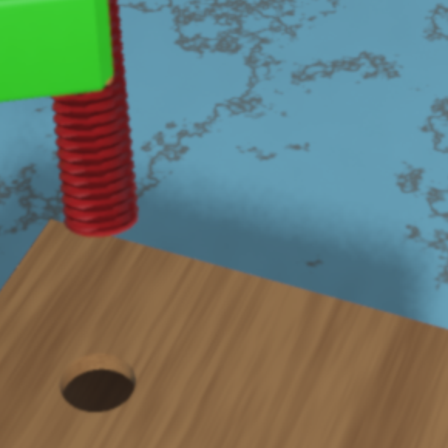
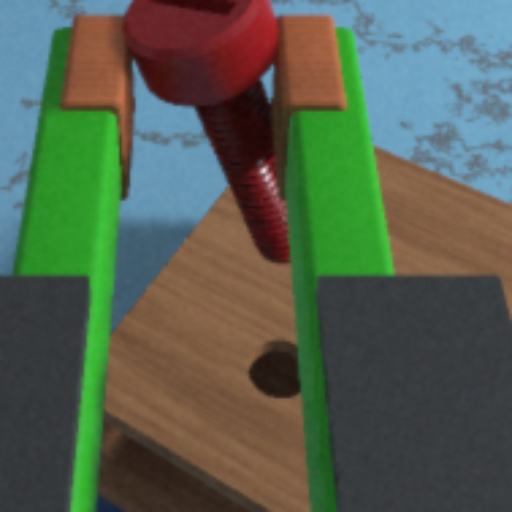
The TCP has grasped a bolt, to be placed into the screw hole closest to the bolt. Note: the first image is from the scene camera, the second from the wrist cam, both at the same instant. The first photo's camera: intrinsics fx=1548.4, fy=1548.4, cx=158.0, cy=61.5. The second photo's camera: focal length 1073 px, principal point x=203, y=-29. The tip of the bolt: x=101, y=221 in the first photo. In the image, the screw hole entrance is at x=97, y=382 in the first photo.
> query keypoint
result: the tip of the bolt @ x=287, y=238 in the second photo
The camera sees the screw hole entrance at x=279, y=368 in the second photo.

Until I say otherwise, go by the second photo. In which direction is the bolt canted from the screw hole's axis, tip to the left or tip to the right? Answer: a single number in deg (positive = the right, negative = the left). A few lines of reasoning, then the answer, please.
Tip at x=287, y=238
50 mm back along its center line: x=205, y=38
If it were straight, that would be at x=302, y=29
The difference has a component of 96.5 px to the left
At about 6.49 px/mm, that's 96.5 / 6.49 = 14.9 mm
Its upper end leans asin(14.9 / 50) = 17° that way, so its tip points to the right
Final answer: +17
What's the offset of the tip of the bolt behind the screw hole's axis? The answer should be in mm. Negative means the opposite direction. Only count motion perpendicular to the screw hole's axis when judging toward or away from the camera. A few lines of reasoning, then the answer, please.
The second photo: tip at x=287, y=238, screw hole at x=279, y=368
The first photo: tip at x=101, y=221, screw hole at x=97, y=382
Let g be the gap along the axis, d the offset away from the second photo's camera, and s the offset to the right in the second photo
s ≈ -0.5 mm
In the second photo it looks 22.2 mm out along the axis: 0.54 g + 0.84 d = 22.2
In the first photo it looks 24.3 mm out along the axis: 0.66 g - 0.06 d - 0.75 s = 24.3
Solving: g = 36.5 mm, d = 3.0 mm
Final answer: +3.0
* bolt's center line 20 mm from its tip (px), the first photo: x=89, y=101
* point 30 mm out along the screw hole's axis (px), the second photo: x=287, y=275
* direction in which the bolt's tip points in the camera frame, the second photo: [0.30, 0.76, 0.58]
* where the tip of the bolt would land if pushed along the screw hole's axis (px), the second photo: x=278, y=355
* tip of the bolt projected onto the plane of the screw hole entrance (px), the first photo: x=115, y=379
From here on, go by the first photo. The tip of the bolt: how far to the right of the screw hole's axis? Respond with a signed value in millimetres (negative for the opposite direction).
+3.1
